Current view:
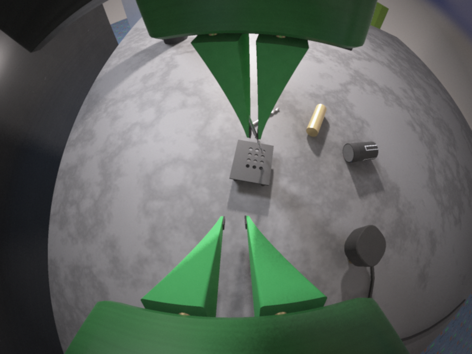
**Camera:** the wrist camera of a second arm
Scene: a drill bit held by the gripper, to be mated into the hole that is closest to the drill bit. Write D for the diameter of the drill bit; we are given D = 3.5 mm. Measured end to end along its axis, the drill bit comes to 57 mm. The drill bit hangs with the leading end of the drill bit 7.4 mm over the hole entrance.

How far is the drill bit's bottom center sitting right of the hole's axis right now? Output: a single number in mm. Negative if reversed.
-1
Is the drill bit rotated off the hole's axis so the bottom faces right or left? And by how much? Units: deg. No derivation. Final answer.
right, 21 degrees
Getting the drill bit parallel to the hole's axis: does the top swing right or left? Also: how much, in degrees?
right, 21 degrees
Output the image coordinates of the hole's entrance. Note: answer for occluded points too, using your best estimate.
(262, 156)
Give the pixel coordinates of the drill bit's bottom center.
(262, 153)
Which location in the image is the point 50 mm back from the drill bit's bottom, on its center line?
(249, 121)
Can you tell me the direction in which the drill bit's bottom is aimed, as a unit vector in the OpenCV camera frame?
[0.34, 0.48, 0.81]
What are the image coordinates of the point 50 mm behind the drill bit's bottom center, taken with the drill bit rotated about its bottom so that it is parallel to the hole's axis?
(270, 124)
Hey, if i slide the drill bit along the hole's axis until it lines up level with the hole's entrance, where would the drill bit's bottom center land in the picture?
(262, 156)
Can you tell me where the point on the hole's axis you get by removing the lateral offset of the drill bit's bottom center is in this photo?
(263, 153)
